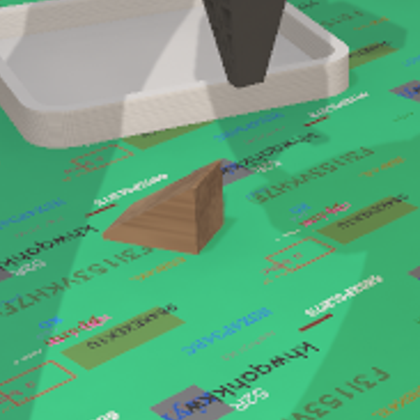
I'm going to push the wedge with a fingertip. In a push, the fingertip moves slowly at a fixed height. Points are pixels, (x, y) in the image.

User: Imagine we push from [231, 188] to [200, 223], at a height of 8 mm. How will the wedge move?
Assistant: It slides, and turns clockwise by about 50° (seen from above).
